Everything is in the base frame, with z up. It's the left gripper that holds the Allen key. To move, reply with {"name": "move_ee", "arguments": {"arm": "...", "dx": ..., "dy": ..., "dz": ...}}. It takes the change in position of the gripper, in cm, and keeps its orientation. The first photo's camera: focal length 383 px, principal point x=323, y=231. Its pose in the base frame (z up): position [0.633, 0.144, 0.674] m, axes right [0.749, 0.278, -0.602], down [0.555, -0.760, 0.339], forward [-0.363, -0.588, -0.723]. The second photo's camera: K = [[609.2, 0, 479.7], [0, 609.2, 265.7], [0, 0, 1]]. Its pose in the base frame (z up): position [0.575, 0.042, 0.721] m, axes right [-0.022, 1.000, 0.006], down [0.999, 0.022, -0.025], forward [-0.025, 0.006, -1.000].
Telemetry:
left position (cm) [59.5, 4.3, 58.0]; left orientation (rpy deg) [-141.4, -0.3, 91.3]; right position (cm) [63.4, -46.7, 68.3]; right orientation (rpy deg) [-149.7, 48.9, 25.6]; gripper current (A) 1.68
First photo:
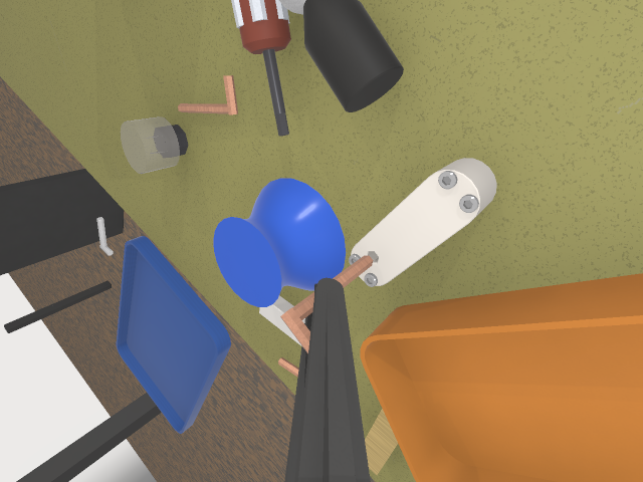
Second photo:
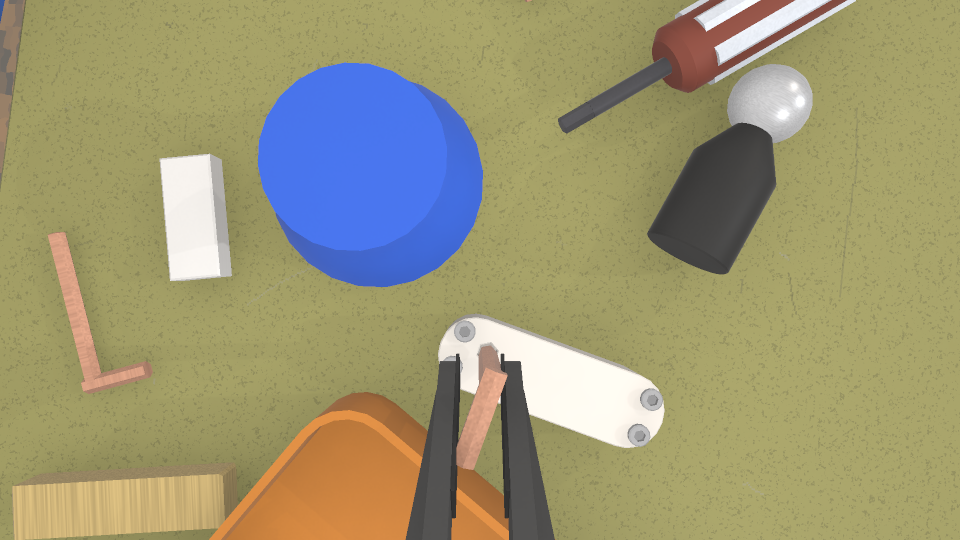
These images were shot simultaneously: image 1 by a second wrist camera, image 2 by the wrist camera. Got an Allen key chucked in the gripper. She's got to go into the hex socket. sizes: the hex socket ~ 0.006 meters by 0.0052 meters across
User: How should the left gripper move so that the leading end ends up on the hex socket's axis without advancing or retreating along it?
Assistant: {"name": "move_ee", "arguments": {"arm": "left", "dx": 0.0, "dy": 0.0, "dz": 0.0}}
